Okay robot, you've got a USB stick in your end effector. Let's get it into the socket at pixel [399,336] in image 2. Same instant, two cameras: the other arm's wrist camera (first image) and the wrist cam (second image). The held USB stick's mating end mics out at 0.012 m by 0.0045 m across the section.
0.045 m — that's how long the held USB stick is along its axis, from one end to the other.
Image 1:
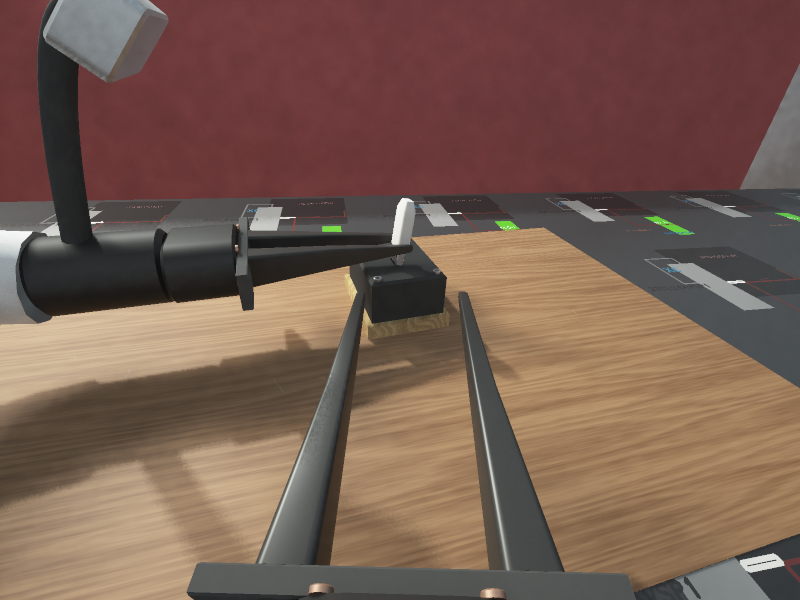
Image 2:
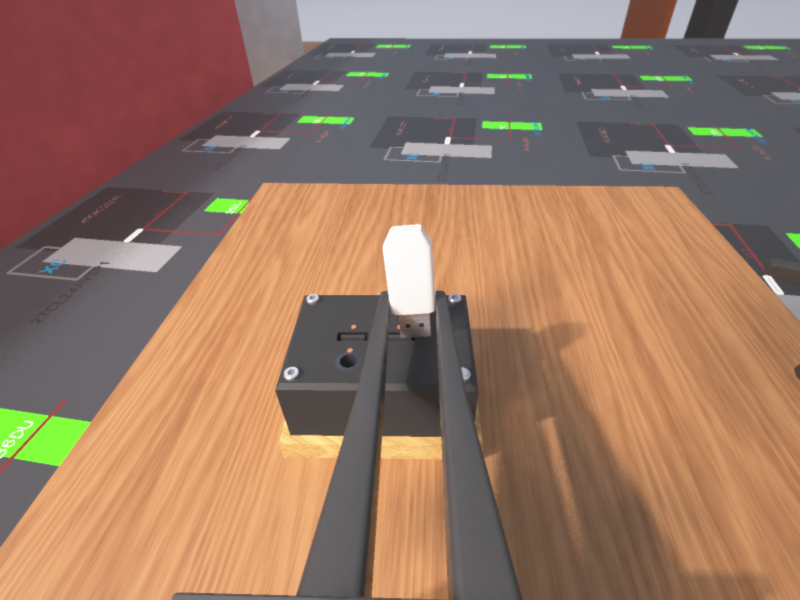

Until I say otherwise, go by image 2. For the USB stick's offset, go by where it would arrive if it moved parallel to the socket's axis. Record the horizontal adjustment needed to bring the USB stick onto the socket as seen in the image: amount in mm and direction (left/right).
6.7 mm left
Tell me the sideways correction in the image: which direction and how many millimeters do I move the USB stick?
Left, 6.7 mm
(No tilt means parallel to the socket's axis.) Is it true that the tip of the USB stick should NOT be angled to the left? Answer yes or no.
no
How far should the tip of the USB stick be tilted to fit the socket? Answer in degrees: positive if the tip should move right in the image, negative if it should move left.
-4°
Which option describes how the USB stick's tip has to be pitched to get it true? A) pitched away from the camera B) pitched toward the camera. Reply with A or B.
A
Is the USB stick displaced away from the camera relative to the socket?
No
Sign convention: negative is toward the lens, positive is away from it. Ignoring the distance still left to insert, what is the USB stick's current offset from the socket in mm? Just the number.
-1.4
